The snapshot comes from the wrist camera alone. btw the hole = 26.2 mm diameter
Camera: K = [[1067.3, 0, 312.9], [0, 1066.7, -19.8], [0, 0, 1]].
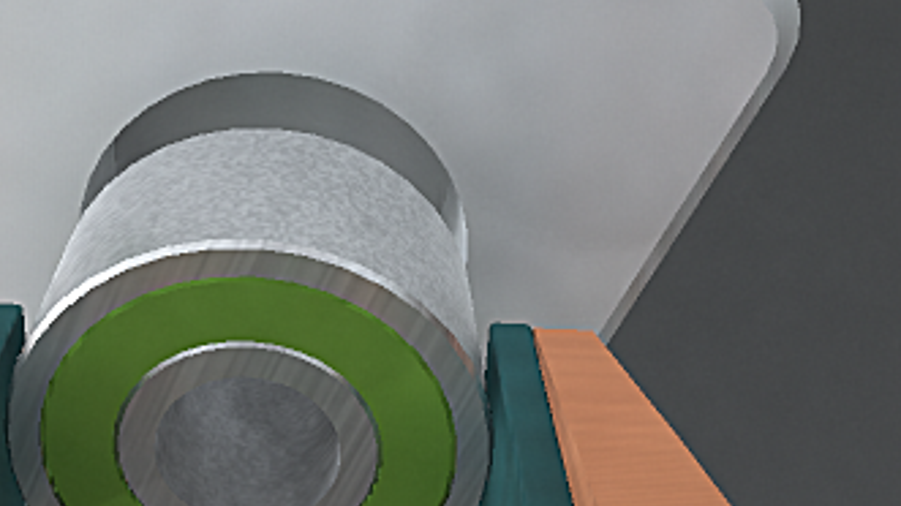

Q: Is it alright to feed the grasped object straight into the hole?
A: Yes. It's lined up and straight, so slide it straight in.
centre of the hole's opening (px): (271, 248)
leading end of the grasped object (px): (264, 311)
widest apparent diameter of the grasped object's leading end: 411 px
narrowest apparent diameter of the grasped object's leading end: 341 px
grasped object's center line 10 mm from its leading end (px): (249, 431)
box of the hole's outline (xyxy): [79, 72, 466, 404]
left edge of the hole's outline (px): (79, 226)
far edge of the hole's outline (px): (253, 403)
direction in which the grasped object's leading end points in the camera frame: [0.03, -0.34, 0.94]
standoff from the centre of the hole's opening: 6.7 mm
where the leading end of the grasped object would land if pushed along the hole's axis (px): (271, 248)
